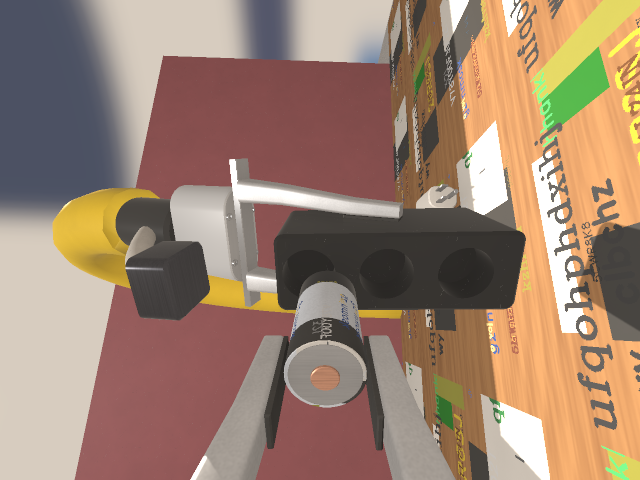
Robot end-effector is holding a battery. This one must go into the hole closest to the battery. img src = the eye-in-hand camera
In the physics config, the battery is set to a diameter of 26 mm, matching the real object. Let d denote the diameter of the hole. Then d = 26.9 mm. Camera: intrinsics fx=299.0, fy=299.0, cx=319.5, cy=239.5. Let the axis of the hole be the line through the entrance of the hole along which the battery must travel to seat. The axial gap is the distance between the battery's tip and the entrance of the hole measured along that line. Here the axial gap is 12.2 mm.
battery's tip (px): (327, 295)

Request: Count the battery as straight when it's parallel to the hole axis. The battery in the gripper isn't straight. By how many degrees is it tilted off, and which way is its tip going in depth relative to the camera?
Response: 2°, tip toward the camera

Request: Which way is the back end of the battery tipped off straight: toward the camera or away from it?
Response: The back end is tipped away from the camera.
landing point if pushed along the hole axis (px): (327, 284)
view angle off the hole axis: 24°
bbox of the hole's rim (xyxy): [282, 250, 335, 298]
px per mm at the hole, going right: 2.0
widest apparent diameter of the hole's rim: 53 px
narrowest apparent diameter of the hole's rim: 49 px
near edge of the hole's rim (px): (311, 249)
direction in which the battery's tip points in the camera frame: [0.04, -0.32, 0.95]
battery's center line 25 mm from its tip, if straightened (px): (327, 326)
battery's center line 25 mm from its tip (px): (326, 327)

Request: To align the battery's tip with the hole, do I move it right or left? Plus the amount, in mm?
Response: 9.9 mm left

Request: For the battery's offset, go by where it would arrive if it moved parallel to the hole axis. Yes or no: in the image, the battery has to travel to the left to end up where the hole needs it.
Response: Yes

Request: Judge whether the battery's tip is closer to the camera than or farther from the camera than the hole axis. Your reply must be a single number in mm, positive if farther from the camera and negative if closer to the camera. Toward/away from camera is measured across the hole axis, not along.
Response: 4.0

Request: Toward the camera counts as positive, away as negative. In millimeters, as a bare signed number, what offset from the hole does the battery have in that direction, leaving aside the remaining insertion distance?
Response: -4.0
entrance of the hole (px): (308, 275)
